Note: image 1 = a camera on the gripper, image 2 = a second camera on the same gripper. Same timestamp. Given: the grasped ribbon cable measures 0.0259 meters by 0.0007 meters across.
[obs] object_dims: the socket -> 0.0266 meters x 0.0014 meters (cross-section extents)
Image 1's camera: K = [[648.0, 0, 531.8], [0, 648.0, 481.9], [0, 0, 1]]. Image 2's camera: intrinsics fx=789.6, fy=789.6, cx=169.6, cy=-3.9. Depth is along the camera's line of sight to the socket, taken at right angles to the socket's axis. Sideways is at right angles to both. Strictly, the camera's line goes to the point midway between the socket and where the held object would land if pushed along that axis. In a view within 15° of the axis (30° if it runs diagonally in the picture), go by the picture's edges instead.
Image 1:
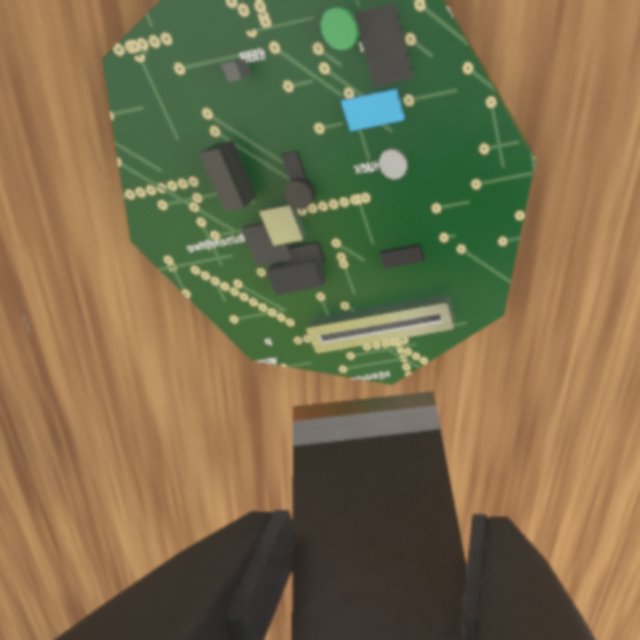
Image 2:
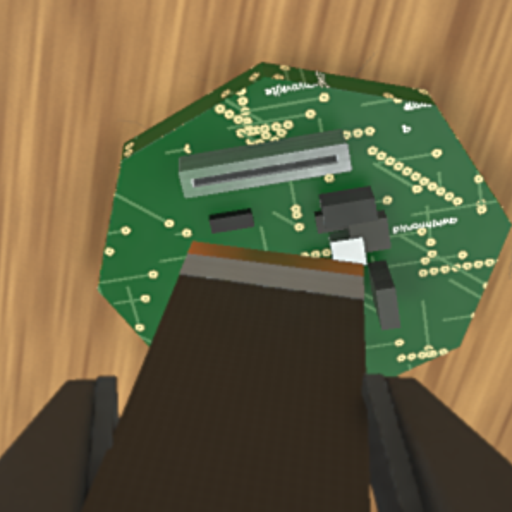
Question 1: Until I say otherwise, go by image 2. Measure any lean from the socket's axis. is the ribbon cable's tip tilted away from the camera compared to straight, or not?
yes

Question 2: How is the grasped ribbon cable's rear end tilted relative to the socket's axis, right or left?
left

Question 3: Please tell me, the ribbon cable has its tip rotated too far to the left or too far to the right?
Too far to the right.

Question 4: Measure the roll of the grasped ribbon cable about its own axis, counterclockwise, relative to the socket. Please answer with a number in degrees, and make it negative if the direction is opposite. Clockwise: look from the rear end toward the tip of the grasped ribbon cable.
-12

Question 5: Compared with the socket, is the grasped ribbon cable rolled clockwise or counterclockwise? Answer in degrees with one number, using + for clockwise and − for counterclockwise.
12

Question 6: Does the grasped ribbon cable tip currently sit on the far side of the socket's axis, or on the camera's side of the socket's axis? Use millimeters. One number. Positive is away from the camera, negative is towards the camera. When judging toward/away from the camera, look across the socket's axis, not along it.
-3

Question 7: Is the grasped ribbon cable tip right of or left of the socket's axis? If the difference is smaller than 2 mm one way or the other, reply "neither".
neither

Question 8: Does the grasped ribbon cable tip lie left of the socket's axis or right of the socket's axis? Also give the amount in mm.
0 mm
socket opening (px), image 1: (380, 328)
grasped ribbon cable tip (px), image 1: (364, 399)
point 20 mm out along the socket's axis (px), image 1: (363, 373)
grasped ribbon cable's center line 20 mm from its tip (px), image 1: (372, 480)
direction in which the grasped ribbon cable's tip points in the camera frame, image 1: [-0.22, -0.76, 0.61]
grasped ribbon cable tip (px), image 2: (275, 253)
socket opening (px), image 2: (264, 171)
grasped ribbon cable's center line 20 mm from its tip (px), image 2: (261, 328)
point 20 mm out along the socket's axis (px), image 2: (276, 244)
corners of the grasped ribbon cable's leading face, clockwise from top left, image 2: (195, 241), (359, 262), (359, 266), (195, 245)
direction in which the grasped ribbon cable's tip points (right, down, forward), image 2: [0.22, -0.16, 0.96]
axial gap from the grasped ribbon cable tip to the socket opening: 25 mm
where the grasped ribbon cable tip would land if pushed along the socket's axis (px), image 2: (261, 159)
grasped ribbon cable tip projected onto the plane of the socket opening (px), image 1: (385, 339)

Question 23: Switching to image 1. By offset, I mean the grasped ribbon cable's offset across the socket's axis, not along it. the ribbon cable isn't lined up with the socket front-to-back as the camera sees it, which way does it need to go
forward, toward the camera
